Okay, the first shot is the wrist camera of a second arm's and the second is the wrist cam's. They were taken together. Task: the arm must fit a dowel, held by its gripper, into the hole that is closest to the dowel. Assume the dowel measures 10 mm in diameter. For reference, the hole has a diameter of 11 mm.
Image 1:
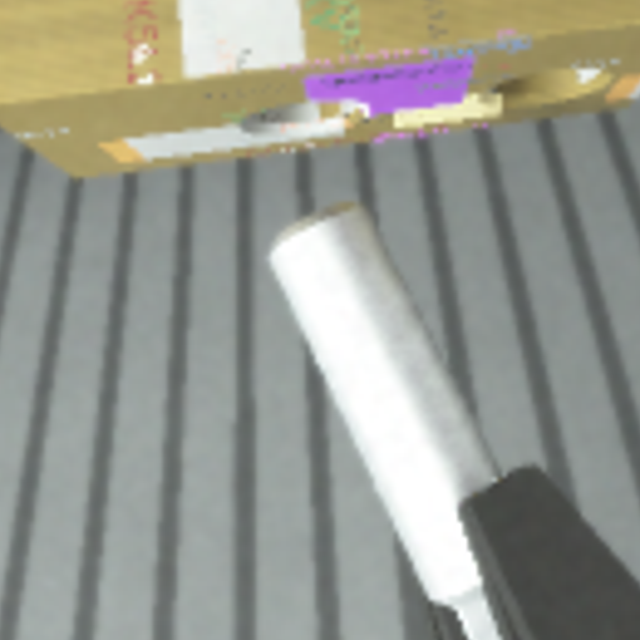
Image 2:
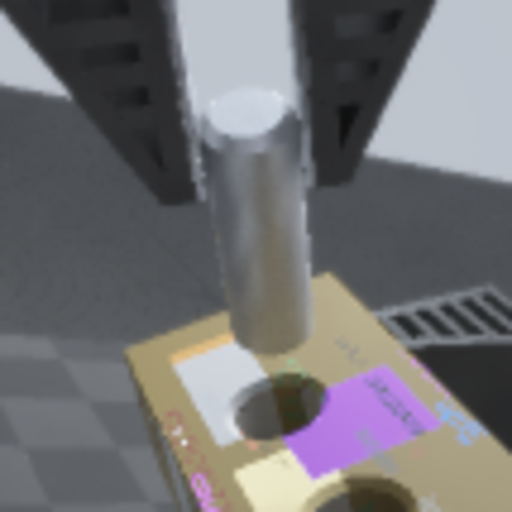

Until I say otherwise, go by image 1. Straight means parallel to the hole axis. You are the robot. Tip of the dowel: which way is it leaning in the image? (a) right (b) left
b
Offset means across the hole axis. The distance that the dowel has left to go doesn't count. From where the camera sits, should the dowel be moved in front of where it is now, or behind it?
behind
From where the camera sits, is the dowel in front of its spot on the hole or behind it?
in front
